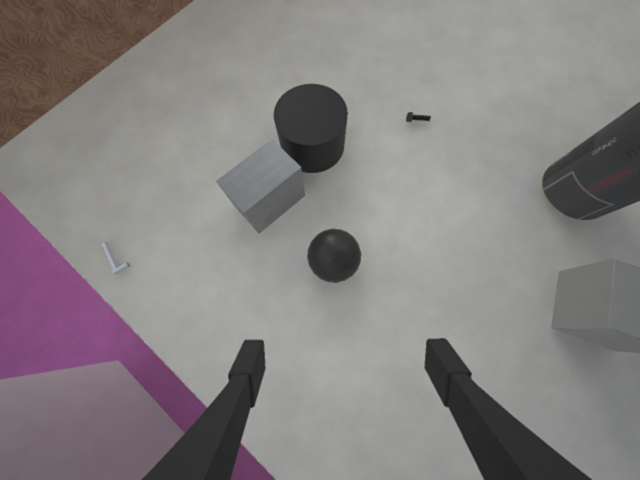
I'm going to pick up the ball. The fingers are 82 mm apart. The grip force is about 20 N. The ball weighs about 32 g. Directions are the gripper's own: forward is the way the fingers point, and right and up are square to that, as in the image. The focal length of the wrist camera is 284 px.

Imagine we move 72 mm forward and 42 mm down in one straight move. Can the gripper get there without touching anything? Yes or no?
Yes

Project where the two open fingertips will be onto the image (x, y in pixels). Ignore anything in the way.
(286, 344) and (389, 344)

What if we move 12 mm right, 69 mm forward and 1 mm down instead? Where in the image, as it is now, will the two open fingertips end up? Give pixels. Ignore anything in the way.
(299, 298) and (408, 297)

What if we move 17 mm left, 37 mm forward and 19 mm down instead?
(252, 345) and (377, 344)

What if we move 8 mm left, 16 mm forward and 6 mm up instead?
(256, 328) and (402, 327)

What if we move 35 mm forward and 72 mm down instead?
(281, 414) and (399, 413)

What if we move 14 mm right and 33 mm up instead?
(290, 295) and (459, 294)

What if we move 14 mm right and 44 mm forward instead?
(299, 313) and (422, 312)

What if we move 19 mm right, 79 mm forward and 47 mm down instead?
(310, 345) and (411, 345)

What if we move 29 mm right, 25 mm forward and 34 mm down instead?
(322, 377) and (453, 377)
